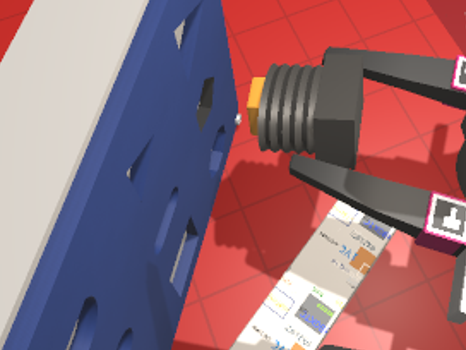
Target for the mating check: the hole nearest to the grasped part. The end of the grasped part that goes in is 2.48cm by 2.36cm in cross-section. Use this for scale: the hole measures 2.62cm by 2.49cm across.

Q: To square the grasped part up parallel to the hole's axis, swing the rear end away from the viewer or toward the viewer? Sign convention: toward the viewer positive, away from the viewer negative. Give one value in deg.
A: -4

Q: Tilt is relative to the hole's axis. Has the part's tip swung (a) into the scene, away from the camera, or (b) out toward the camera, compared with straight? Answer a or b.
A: a

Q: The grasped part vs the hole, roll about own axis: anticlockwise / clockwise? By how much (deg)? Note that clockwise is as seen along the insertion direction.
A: clockwise, 21°

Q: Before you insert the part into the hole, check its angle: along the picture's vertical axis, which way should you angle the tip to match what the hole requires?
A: Up

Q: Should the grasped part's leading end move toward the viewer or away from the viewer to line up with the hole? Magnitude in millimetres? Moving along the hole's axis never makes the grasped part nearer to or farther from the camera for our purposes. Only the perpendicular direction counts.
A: Unclear from this view: probably between 3.0 mm toward and 10.0 mm away. I'd look again from closer, or from another side.

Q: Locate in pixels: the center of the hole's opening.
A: [205, 102]

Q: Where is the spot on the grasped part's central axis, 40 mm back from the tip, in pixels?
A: [347, 109]

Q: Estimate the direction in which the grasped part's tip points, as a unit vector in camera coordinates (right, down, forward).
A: [-0.98, -0.04, 0.19]

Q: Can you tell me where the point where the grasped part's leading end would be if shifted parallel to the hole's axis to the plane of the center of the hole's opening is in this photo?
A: [203, 96]
